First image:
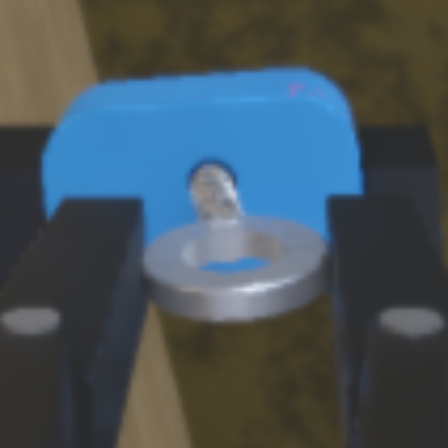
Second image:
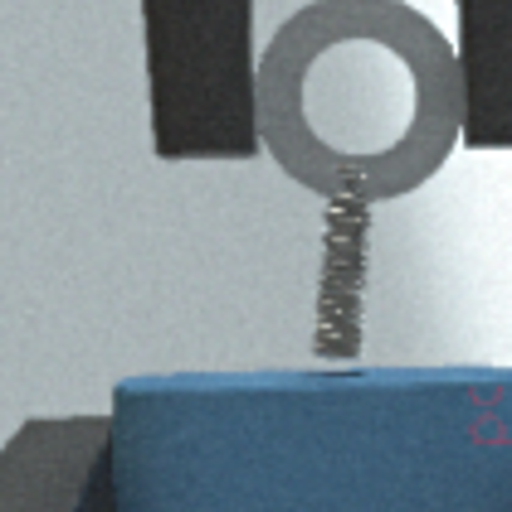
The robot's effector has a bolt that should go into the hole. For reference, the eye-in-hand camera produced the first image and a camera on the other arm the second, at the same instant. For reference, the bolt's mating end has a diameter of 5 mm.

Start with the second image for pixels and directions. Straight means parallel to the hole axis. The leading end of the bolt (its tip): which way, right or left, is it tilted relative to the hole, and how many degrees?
Left, 7.8°

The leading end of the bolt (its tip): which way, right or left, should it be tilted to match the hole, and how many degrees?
Right, 7.8°

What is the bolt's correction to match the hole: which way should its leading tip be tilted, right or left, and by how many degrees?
Right, 7.8 degrees

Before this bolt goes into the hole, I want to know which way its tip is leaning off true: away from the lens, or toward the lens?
Away from the lens
